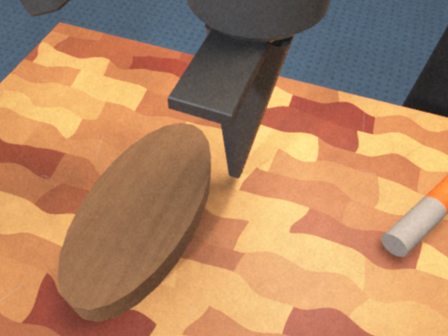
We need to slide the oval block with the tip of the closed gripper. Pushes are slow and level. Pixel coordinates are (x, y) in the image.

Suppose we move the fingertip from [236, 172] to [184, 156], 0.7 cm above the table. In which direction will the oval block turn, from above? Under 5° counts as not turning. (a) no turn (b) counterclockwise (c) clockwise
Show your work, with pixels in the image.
In the image, it goes mostly left.
The center of mass is at [143, 211].
The push's line passes above the center of mass.
Pushing left, above the center of mass, turns it counterclockwise.
Answer: b
